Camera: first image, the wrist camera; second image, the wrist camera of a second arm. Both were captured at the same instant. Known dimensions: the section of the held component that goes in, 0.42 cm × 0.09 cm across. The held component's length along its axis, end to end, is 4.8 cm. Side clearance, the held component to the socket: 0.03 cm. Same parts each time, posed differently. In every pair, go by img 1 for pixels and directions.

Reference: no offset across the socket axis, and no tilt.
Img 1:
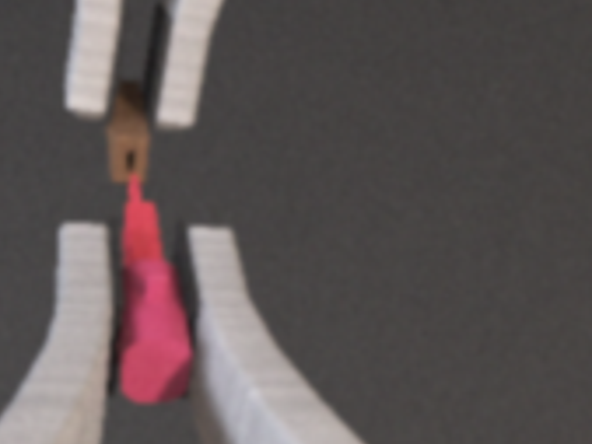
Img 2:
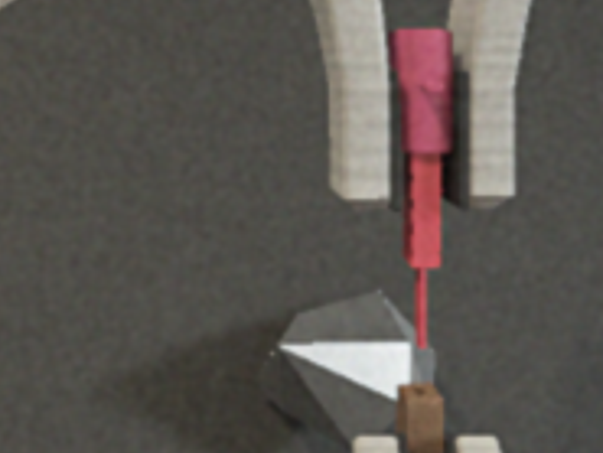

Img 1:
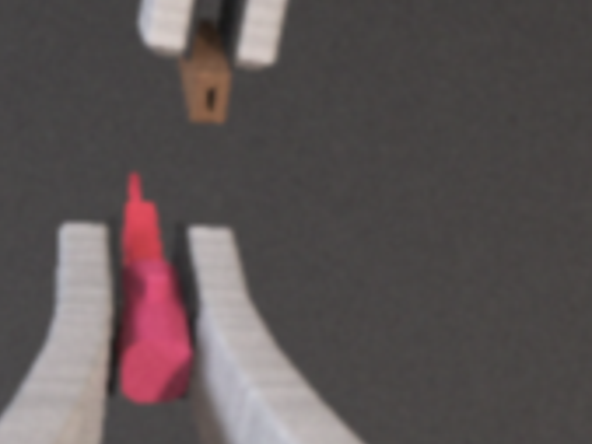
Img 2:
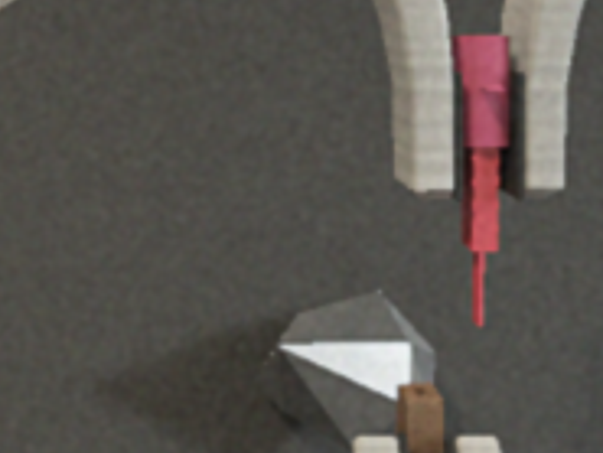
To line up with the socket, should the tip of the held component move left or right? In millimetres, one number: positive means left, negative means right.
-14.9

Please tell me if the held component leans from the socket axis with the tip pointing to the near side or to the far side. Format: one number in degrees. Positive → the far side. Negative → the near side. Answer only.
2

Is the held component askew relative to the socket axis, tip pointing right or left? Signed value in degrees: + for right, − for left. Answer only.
-1

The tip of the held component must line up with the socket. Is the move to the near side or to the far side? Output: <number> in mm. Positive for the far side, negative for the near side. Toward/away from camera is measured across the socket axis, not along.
-9.3

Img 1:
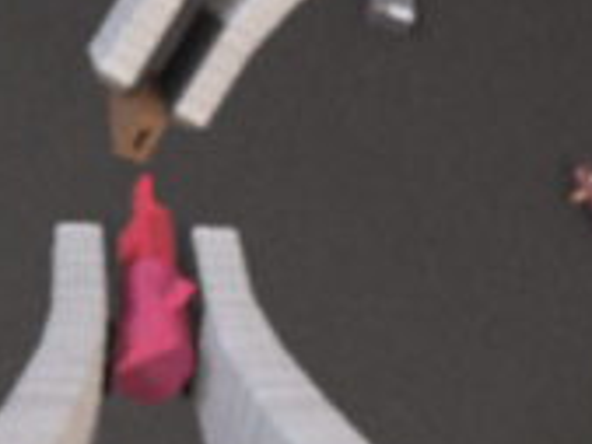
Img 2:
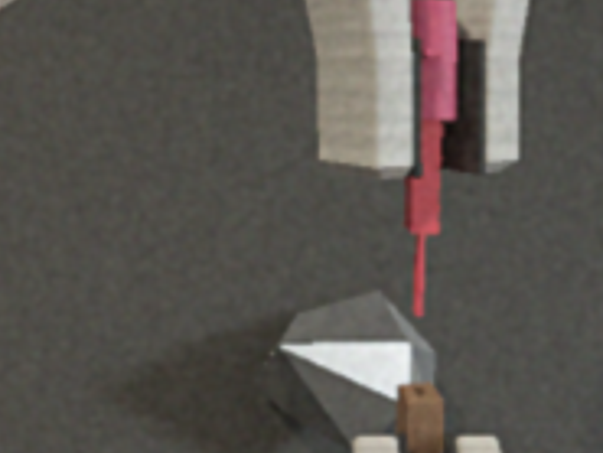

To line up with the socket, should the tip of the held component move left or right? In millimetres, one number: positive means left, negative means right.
-1.0

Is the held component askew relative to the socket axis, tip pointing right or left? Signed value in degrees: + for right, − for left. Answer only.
2

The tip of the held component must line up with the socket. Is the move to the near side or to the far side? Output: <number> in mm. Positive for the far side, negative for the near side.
-1.6

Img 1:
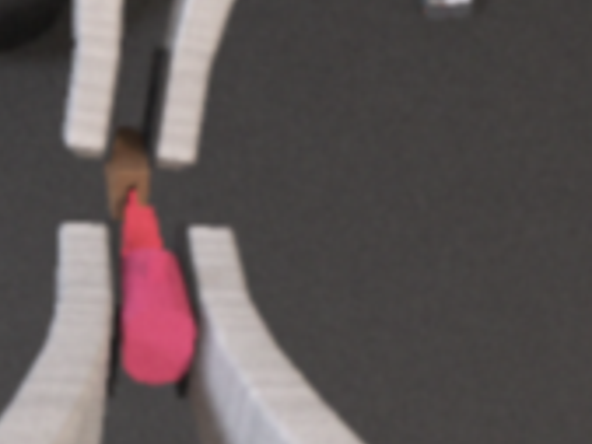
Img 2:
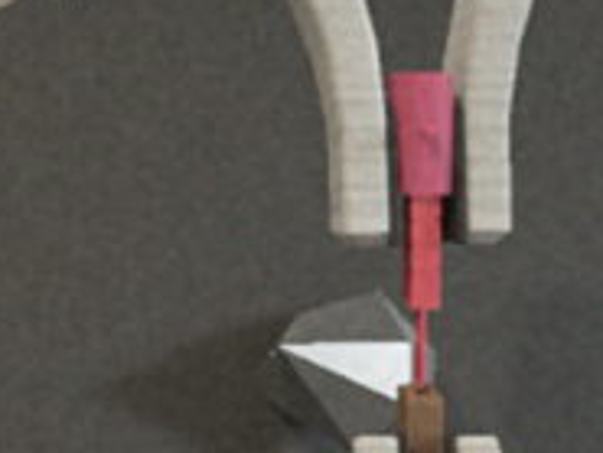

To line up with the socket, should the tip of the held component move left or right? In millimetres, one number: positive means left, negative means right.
0.0

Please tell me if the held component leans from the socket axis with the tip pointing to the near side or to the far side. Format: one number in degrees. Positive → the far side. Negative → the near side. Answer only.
0

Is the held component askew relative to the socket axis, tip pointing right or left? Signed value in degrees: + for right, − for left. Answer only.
0

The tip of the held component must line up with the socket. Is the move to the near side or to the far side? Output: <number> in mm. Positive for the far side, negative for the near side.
0.0
